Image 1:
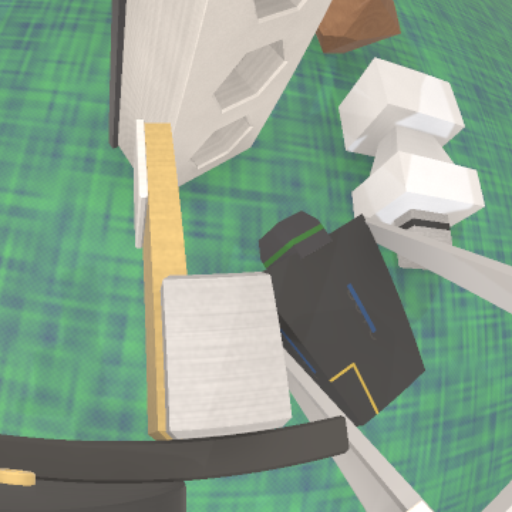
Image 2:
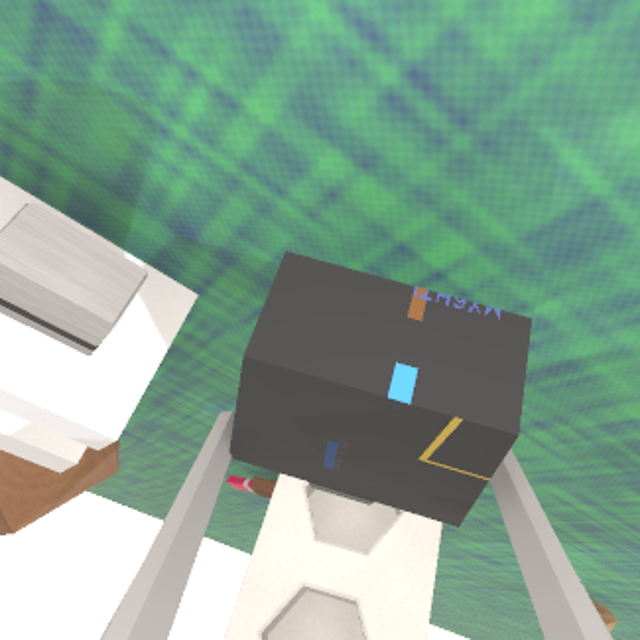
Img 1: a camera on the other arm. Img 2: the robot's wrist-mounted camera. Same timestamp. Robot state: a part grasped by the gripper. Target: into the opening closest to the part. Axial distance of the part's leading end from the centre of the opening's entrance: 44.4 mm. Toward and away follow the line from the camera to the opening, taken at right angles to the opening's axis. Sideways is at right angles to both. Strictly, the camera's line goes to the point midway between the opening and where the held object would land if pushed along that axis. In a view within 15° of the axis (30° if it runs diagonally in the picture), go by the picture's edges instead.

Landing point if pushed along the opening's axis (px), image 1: x=221, y=145
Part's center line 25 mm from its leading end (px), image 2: x=359, y=428
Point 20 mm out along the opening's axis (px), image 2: x=352, y=481
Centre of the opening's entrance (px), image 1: x=222, y=143
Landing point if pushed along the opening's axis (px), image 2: x=353, y=492
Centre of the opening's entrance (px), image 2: x=352, y=498
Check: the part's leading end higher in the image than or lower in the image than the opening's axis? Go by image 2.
Higher
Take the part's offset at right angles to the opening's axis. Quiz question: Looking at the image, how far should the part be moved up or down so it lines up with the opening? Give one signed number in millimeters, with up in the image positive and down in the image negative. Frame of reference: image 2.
-2.1 mm
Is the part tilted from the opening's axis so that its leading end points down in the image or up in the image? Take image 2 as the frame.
Up
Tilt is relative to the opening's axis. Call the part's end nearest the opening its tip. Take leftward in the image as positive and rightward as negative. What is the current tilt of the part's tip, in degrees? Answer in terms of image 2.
4°
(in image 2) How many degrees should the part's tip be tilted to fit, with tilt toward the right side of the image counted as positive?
4°
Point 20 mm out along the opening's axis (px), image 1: x=249, y=179
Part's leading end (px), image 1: x=281, y=228
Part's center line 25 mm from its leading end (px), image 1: x=314, y=279
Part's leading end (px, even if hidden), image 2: x=352, y=447
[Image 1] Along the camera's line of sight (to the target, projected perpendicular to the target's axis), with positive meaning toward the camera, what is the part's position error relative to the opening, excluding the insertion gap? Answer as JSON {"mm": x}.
{"mm": -1.9}
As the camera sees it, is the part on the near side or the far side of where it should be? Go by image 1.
the far side
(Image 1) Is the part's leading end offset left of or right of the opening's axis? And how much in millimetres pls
0.9 mm left
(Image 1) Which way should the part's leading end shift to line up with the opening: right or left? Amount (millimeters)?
0.9 mm right
